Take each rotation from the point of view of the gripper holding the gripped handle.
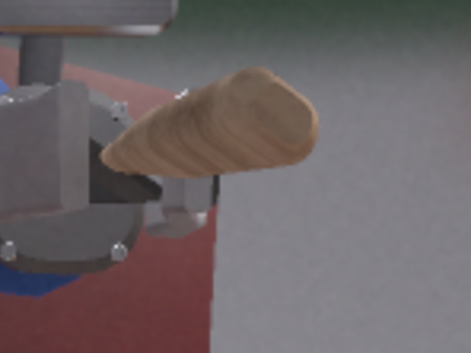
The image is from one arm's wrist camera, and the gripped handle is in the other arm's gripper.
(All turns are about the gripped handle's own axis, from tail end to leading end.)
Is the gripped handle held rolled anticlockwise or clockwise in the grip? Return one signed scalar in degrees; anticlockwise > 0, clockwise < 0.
28.8

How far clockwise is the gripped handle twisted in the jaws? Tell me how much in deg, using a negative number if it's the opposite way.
-28.8
